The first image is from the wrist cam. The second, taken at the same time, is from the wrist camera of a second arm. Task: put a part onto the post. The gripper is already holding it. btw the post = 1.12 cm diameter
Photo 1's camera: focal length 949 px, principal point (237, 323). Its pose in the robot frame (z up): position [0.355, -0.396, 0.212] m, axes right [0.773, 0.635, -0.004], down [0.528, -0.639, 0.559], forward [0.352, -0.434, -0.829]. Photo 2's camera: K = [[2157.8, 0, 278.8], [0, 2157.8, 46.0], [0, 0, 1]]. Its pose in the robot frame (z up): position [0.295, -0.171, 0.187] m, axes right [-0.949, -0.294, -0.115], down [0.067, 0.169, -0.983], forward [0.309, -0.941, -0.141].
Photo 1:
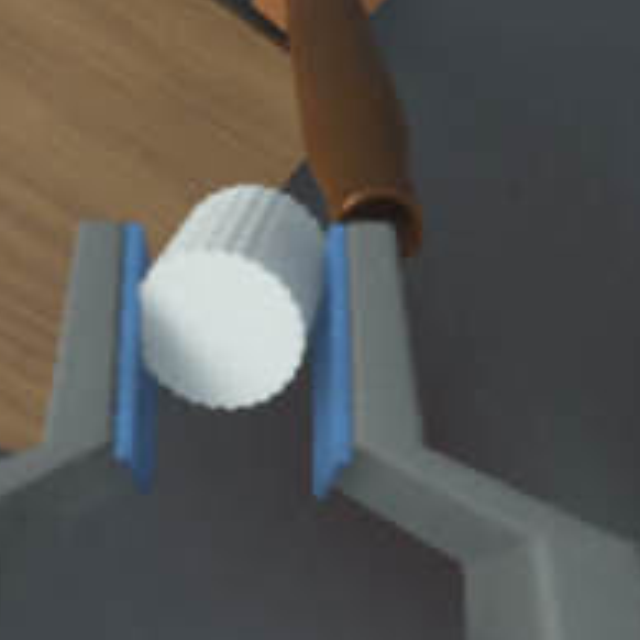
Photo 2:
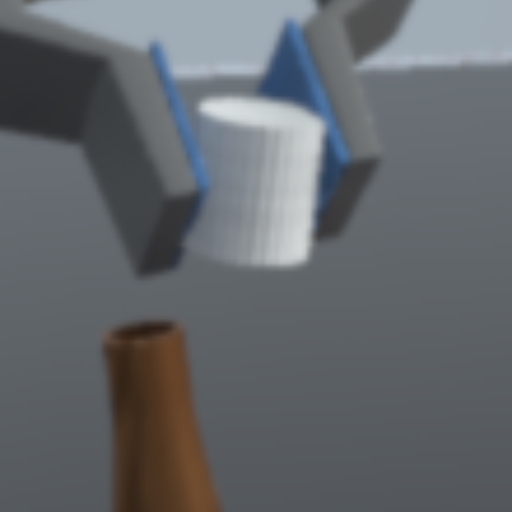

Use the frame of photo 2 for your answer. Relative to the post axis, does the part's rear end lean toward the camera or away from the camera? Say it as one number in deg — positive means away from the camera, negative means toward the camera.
-3

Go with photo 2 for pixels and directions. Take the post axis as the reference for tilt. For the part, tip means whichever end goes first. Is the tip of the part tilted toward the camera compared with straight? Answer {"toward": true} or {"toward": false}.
{"toward": false}

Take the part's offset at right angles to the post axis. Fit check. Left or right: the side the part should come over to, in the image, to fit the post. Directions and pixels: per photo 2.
Left

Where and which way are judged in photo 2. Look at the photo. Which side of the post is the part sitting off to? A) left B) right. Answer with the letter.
B

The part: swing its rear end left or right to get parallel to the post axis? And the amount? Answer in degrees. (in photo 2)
13° left

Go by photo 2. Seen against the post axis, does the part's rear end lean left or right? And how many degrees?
13° right

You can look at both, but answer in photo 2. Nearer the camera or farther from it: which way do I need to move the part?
Nearer the camera.

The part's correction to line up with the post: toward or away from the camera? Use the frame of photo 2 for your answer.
Toward

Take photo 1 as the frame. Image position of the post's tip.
(379, 232)

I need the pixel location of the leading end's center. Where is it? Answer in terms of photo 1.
(253, 256)

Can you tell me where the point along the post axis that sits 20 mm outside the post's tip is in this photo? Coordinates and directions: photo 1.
(402, 326)

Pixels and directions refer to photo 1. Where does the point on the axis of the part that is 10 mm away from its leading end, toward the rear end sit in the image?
(235, 294)

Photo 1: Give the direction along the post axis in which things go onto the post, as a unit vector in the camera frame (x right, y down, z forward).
[0.00, -0.56, 0.83]

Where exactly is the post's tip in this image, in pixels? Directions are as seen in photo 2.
(142, 330)

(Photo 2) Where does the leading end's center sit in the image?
(244, 247)

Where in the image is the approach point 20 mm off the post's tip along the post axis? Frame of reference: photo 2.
(123, 183)

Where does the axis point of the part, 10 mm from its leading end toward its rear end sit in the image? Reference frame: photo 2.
(253, 175)

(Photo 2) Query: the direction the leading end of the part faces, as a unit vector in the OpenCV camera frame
[-0.12, 0.98, 0.17]

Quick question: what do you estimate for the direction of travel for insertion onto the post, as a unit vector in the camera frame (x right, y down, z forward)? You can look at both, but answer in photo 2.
[0.12, 0.98, 0.14]

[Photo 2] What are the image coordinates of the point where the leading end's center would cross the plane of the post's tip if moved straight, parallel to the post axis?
(252, 309)

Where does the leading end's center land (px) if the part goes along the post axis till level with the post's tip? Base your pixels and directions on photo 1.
(253, 220)

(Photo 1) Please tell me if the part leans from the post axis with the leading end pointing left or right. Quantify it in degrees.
10° right

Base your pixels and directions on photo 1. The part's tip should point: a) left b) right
a
